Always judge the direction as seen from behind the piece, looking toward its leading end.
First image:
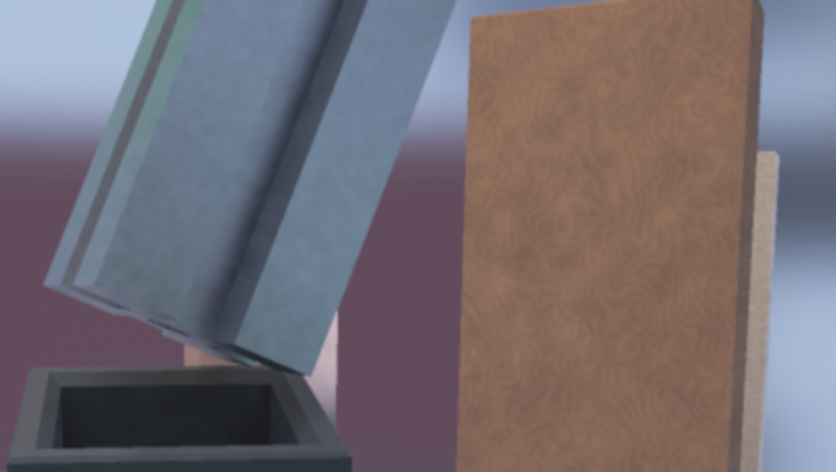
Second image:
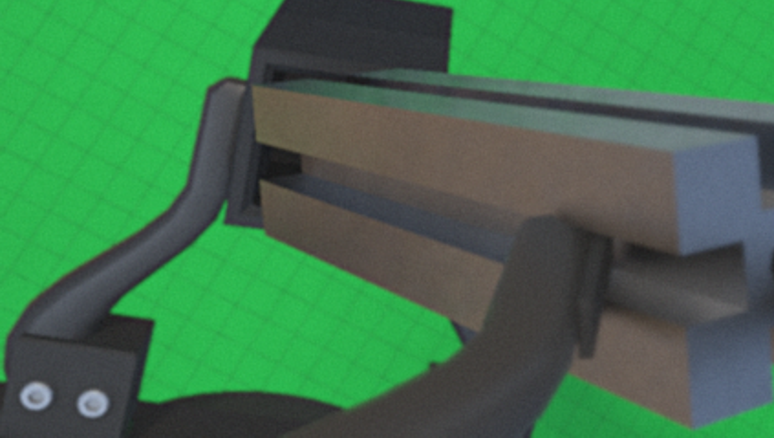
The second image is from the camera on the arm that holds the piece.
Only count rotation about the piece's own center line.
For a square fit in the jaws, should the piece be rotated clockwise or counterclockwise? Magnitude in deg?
clockwise, 6 degrees
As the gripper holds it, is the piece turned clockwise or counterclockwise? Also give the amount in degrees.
counterclockwise, 6 degrees
